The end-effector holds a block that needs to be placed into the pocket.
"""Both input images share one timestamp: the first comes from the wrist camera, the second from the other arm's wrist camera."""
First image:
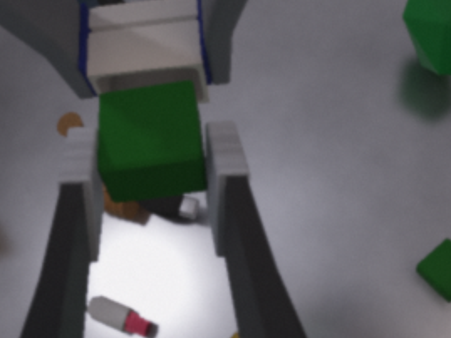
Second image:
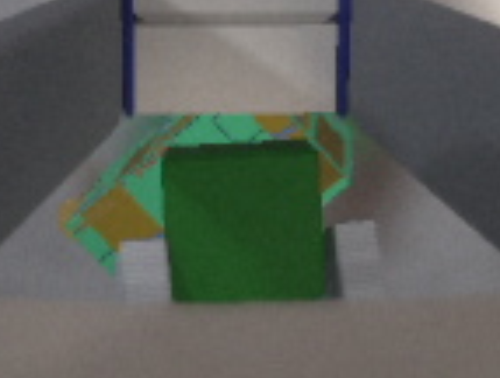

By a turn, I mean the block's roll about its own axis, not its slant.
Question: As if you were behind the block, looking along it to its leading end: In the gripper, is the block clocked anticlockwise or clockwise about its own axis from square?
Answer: anticlockwise

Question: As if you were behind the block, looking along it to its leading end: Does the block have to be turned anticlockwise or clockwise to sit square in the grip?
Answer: clockwise
